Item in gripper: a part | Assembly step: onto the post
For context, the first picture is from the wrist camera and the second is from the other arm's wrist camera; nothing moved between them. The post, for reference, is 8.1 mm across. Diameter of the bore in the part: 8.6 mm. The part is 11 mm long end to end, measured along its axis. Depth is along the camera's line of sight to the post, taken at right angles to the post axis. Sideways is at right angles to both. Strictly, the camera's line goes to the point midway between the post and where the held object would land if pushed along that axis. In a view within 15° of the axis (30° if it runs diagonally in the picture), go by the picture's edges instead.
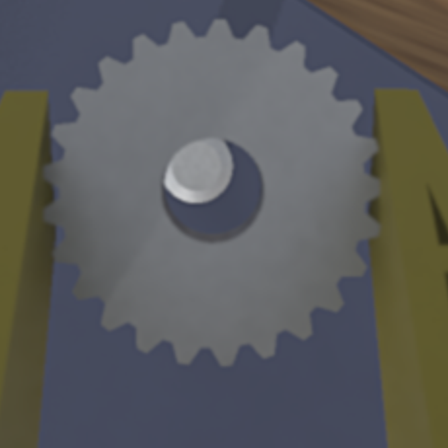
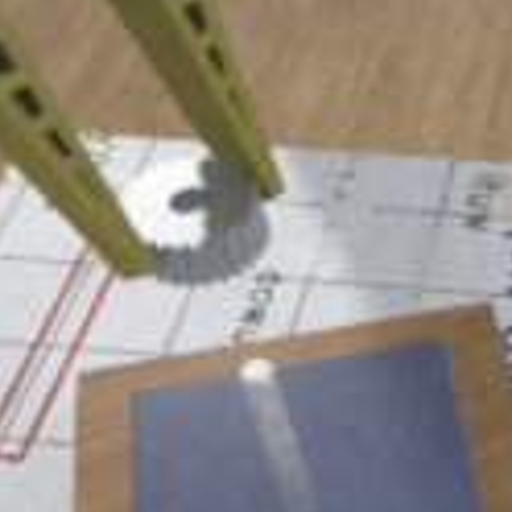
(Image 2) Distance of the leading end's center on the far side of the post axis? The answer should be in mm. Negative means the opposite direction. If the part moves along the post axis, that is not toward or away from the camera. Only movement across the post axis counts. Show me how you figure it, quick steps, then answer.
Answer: Leading end at [203, 241], post at [254, 368]
Gap along the axis ≈ 42.0 mm
Pushed straight on, it lands at [248, 372]
Its miss has a component of 1.4 px nearer to the camera
Scale that way ≈ 3.05 px/mm
Offset = 1.4 / 3.05 = 0.5 mm
Answer: -0.5

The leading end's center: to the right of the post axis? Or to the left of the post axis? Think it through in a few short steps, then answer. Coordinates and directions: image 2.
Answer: Leading end at [203, 241], post at [254, 368]
Gap along the axis ≈ 42.0 mm
Pushed straight on, it lands at [248, 372]
Its miss has a component of 7.1 px to the left
Scale that way ≈ 4.3 px/mm
Offset = 7.1 / 4.3 = 1.7 mm
Answer: Left
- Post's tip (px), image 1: [196, 166]
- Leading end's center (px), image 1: [212, 184]
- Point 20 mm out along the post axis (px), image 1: [195, 173]
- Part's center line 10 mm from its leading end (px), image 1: [212, 189]
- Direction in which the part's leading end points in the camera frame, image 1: [0.00, 0.14, 0.99]
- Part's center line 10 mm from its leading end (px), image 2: [190, 205]
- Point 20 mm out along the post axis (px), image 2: [235, 310]
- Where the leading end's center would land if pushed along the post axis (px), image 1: [211, 168]
